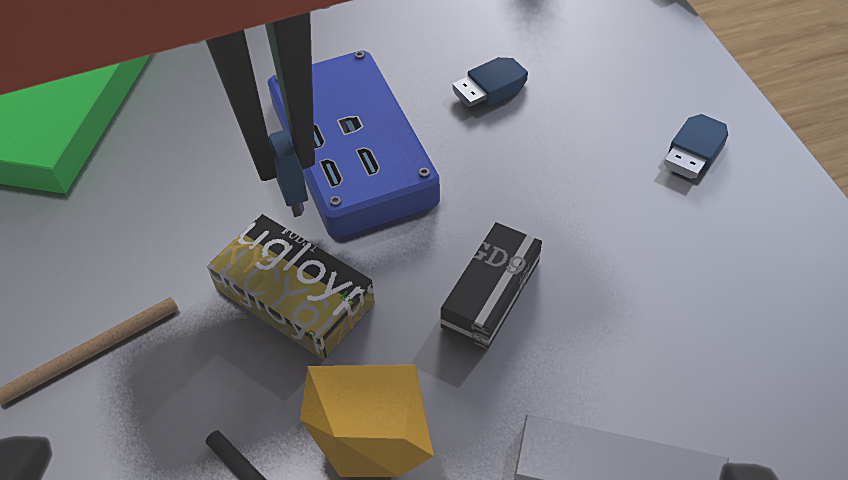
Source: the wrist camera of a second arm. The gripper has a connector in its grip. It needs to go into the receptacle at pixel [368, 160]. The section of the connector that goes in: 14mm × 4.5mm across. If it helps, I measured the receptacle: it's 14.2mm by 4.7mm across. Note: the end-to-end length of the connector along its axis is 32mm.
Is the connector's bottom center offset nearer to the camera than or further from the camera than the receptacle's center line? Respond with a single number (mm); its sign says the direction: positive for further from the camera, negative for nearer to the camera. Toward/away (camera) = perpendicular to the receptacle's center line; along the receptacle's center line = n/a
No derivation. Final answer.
-23.5

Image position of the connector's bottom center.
(294,201)

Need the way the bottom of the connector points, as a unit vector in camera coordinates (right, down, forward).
[0.01, 0.56, 0.83]

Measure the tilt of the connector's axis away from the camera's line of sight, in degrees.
38

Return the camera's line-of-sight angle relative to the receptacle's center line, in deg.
43

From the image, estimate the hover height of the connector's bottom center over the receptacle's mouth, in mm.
10.0

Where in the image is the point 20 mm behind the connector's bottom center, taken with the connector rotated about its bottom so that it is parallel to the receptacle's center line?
(285,164)

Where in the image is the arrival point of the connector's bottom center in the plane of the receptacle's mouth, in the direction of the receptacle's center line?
(298,218)
